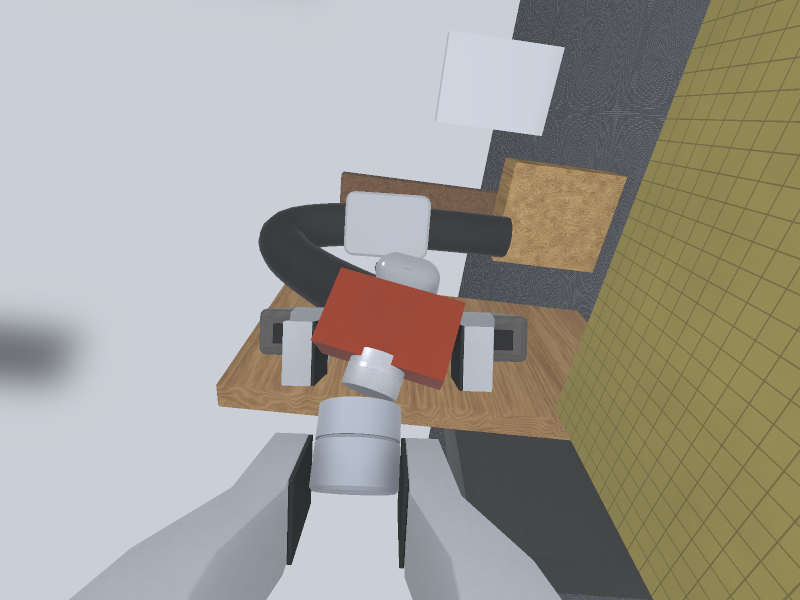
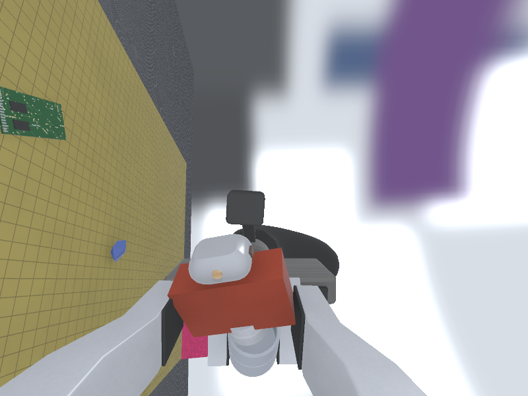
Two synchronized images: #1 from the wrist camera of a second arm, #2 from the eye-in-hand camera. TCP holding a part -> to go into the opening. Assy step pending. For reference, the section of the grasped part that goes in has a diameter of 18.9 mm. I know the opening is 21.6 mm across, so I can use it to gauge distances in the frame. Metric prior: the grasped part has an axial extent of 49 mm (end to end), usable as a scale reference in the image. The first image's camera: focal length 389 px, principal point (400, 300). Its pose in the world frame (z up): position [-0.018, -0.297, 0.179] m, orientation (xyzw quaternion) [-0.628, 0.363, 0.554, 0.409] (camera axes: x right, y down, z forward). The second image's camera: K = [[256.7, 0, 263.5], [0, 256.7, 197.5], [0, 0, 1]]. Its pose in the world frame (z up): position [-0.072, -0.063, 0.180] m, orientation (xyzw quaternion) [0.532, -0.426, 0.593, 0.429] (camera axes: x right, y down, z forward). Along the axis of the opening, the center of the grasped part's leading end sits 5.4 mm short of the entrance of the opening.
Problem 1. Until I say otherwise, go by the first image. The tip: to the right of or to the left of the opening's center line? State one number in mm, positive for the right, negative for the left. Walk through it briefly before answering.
Tip at (368, 392), opening at (360, 407)
Gap along the axis ≈ 5.4 mm
Pushed straight in, it lands at (367, 409)
Its miss has a component of 6.7 px to the right
Scale that way ≈ 3.17 px/mm
Offset = 6.7 / 3.17 = 2.1 mm
Answer: 2.1

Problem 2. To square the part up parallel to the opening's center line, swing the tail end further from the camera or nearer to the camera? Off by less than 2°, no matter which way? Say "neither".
Further

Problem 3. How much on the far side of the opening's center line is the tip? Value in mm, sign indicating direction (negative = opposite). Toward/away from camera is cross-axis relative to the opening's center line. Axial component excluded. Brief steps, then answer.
The first image: tip at (368, 392), opening at (360, 407)
The second image: tip at (250, 326), opening at (254, 328)
Let g be the gap along the axis, d the offset away from the first image's camera, and s the offset to the right in the first image
s ≈ 2.1 mm
In the first image it looks 4.9 mm out along the axis: 0.97 g - 0.24 d = 4.9
In the second image it looks 0.9 mm out along the axis: 0.43 g - 0.9 d - 0.1 s = 0.9
Solving: g = 5.4 mm, d = 1.3 mm
Answer: 1.3

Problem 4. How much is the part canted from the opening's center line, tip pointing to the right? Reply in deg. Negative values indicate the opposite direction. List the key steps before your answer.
Tip at (368, 392)
30 mm back along its center line: (396, 310)
If it were straight, that would be at (374, 310)
The difference has a component of 22.0 px to the right
At about 2.8 px/mm, that's 22.0 / 2.8 = 7.9 mm
Its tail end leans asin(7.9 / 30) = 15° that way, so its tip points to the left
Answer: -15
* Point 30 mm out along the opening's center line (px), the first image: (367, 322)
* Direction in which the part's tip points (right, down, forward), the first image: [-0.30, 0.88, -0.36]
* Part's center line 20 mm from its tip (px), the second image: (238, 297)
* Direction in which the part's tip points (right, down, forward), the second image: [0.23, 0.84, 0.49]
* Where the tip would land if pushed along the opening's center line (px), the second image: (250, 331)
